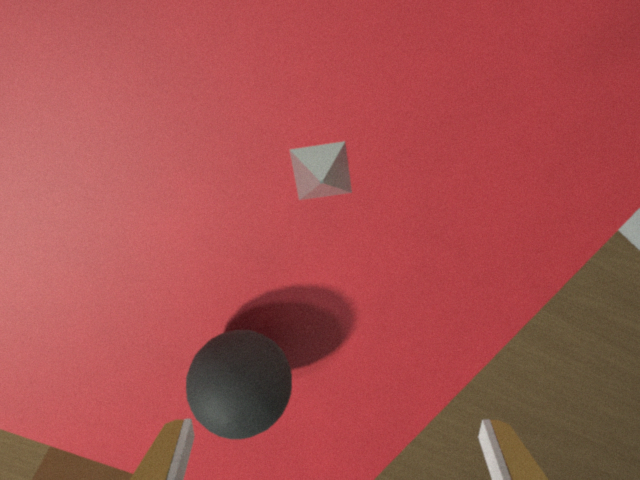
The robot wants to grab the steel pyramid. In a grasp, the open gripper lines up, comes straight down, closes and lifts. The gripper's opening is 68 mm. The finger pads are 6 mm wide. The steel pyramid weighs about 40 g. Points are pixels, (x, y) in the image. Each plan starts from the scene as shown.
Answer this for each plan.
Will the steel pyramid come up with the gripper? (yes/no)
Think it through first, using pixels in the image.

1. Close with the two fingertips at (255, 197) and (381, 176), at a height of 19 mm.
Way in: clear.
Between the pads: nothing. They close 4 mm short of it.
Answer: no

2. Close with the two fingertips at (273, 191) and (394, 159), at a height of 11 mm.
Way in: clear.
The fingers overlap it by 4 mm from their tips.
They meet a corner or a slope.
That's too steep for friction to hold.
Answer: no
